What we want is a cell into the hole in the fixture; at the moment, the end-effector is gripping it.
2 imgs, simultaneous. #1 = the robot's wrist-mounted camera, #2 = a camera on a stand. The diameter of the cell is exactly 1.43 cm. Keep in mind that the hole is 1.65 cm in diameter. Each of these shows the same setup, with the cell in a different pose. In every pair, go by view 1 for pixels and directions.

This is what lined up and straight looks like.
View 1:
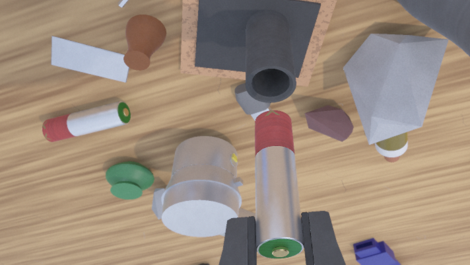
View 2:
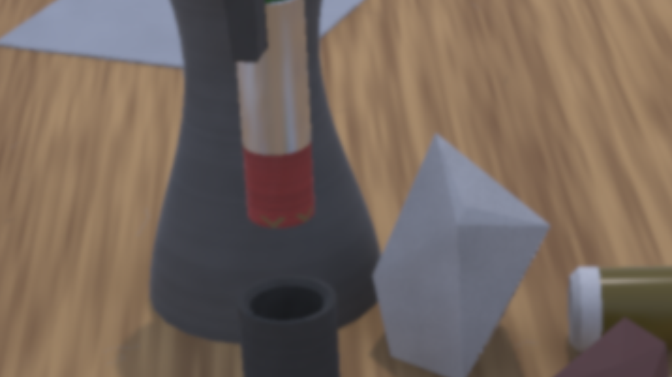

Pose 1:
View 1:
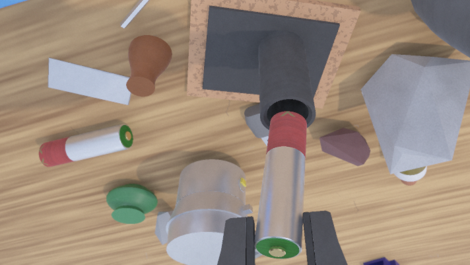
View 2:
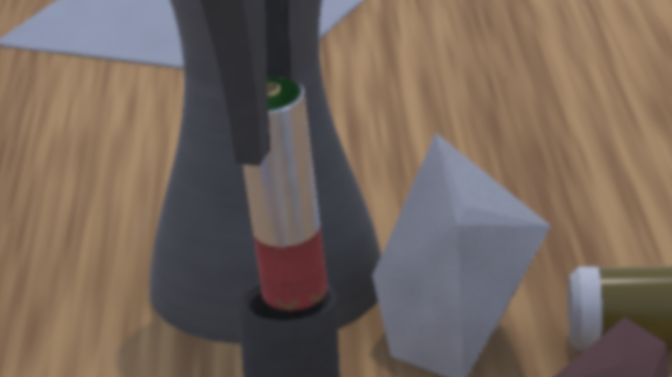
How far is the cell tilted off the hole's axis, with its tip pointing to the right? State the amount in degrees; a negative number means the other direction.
8

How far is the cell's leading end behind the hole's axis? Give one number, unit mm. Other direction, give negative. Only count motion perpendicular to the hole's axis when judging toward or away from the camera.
2.0

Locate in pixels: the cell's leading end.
[288, 123]

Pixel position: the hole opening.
[288, 116]

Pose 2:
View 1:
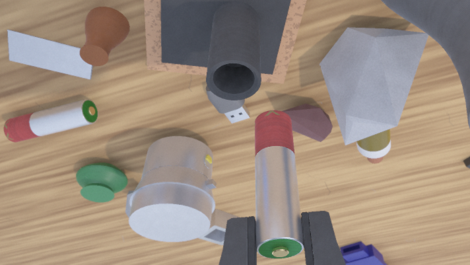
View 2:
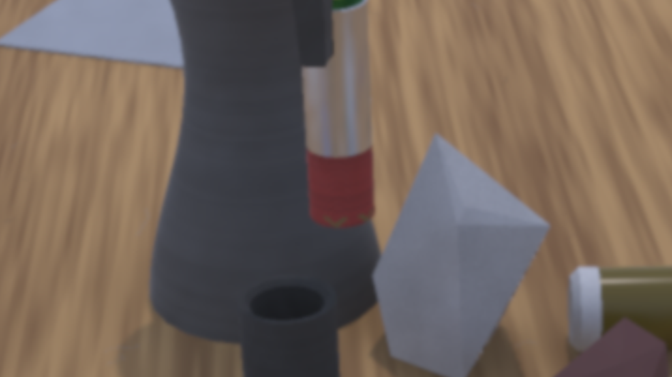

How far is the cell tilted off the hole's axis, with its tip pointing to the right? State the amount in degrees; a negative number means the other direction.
0

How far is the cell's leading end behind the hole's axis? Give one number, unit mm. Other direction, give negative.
8.6

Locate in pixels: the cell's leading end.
[273, 121]

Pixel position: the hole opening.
[233, 81]
